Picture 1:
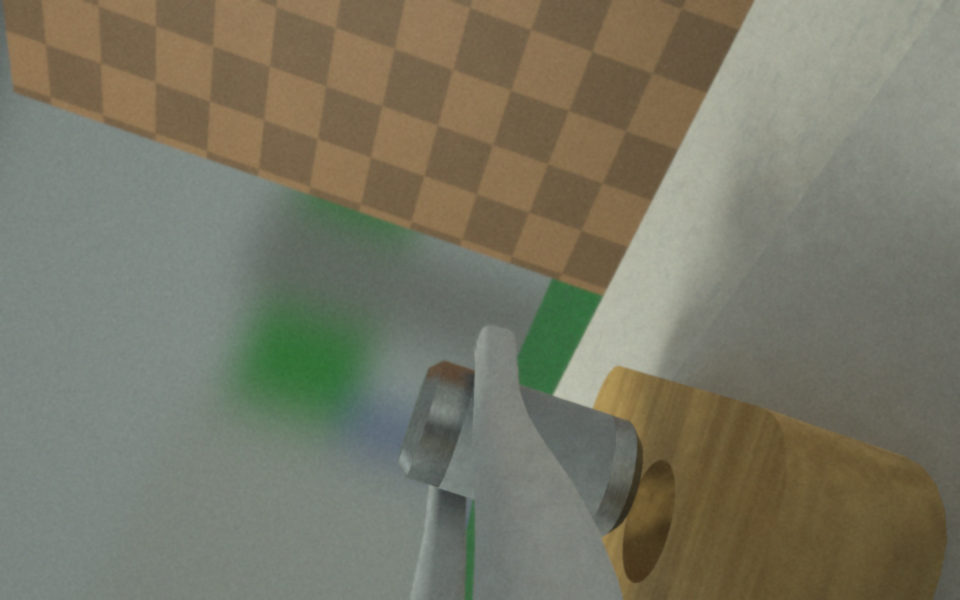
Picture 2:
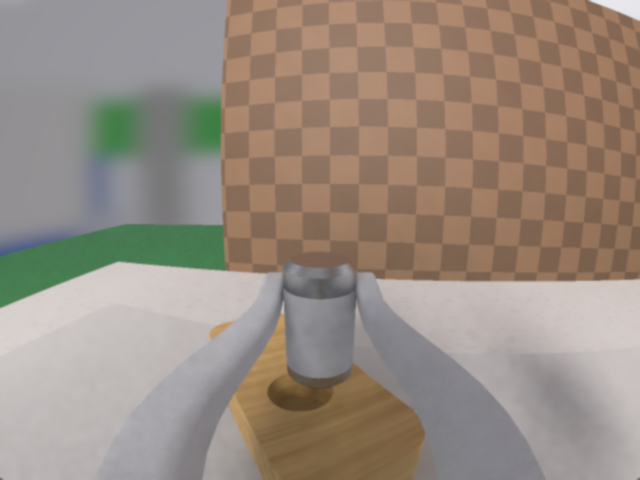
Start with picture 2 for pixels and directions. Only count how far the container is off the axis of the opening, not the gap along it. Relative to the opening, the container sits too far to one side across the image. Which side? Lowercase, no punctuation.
right
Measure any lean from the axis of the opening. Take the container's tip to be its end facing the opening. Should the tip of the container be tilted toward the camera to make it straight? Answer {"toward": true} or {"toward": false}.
{"toward": true}
